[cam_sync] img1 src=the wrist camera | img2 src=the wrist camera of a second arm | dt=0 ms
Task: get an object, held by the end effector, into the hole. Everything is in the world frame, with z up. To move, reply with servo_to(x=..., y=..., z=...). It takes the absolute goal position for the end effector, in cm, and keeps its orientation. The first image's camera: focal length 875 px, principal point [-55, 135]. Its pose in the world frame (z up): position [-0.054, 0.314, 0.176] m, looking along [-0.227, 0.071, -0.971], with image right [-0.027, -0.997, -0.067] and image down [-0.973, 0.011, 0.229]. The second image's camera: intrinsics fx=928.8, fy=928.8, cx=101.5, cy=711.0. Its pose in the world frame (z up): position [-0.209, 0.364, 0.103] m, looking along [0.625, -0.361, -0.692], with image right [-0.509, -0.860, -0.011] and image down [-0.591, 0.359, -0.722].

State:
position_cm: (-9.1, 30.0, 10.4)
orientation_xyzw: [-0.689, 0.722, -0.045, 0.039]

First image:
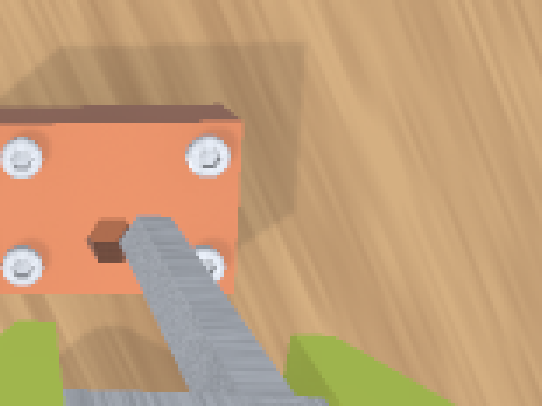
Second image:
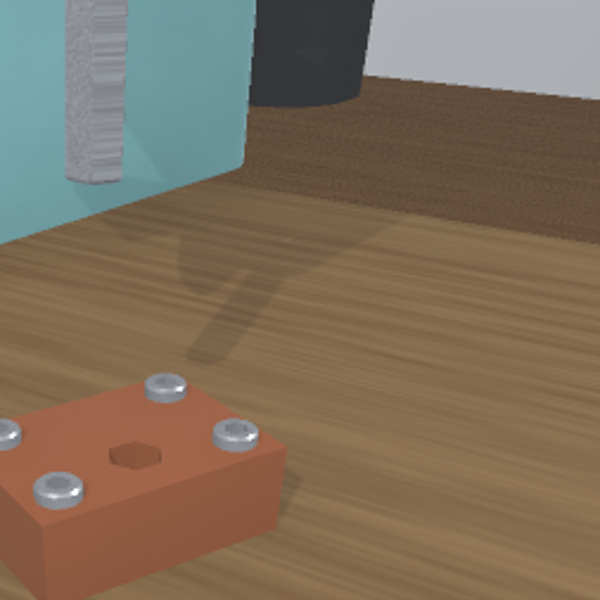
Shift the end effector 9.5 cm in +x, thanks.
servo_to(x=0.4, y=30.0, z=10.4)
